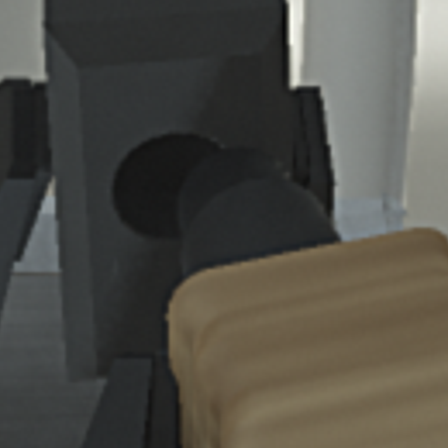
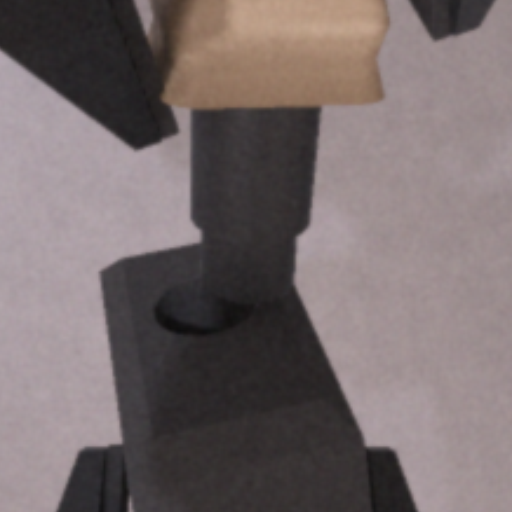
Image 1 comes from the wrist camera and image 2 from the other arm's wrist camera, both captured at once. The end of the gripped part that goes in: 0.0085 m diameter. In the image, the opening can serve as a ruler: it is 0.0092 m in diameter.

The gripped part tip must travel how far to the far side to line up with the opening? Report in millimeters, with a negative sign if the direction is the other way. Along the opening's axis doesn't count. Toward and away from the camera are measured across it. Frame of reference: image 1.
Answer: -0.5

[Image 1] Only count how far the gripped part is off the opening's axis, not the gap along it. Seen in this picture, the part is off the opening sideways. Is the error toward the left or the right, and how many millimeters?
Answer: Toward the right, 4.0 mm

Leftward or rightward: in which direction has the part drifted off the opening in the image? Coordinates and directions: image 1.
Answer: Rightward

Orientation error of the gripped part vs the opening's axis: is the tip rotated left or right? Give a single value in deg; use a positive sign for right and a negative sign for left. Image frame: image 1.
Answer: -10

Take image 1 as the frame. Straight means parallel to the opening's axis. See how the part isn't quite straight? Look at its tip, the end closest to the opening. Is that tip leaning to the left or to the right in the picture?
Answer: Left
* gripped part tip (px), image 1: (232, 196)
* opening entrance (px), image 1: (176, 188)
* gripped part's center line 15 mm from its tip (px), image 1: (292, 324)
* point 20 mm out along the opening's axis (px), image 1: (197, 379)
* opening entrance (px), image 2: (205, 303)
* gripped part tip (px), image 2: (247, 280)
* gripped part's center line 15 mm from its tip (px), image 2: (255, 123)
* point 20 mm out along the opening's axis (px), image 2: (176, 98)
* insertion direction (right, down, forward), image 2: [0.11, 0.95, 0.29]
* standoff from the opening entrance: 1.5 mm
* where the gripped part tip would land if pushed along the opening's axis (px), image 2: (249, 294)
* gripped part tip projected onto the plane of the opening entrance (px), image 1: (230, 184)

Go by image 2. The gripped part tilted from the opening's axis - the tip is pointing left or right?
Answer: left

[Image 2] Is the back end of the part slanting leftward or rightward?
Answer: It slants rightward.
